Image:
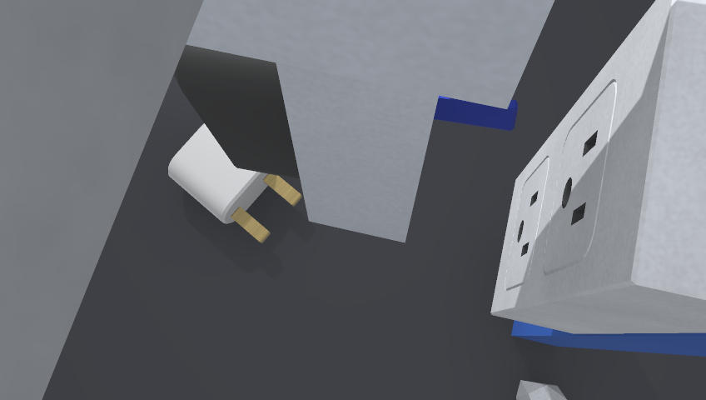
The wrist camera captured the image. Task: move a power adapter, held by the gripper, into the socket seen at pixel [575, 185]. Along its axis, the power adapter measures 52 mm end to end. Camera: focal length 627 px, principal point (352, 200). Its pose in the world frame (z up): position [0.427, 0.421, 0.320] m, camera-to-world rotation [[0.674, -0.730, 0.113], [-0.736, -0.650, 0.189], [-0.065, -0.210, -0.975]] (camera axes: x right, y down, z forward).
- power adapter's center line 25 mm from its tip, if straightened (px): (370, 70)

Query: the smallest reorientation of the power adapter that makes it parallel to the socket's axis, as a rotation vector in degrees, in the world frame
[6, 4, 0]

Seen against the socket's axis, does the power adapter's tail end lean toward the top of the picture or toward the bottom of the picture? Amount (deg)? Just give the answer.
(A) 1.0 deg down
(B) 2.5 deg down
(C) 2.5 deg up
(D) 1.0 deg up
B

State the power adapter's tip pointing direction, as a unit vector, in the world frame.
[0.49, -0.86, 0.13]

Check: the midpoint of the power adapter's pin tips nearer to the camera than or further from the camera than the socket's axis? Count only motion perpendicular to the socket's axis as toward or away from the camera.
nearer

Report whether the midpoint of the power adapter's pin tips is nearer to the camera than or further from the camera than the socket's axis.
nearer
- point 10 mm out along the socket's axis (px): (519, 174)

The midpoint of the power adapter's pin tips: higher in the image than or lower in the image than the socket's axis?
higher

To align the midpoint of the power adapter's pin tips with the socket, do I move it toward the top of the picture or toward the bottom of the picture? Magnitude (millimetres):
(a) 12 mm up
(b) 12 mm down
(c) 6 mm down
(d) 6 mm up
b
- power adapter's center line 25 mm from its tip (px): (372, 78)
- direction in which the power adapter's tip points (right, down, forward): [0.96, 0.18, -0.23]
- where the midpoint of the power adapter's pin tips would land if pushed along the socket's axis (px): (607, 116)
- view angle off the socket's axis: 77.4 deg

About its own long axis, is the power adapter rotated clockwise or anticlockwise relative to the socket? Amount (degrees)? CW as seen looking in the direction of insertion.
10.3 deg anticlockwise

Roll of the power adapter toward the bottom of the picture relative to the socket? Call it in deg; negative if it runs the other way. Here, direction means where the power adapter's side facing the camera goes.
-10.3
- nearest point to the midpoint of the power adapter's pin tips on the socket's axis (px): (496, 169)

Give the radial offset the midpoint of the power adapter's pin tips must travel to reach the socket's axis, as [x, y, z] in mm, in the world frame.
[-7.4, -4.2, -13.4]

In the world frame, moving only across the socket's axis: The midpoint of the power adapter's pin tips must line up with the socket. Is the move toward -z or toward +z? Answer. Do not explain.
-z

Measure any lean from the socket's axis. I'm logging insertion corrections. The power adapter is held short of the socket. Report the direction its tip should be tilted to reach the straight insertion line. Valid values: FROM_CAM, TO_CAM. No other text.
FROM_CAM
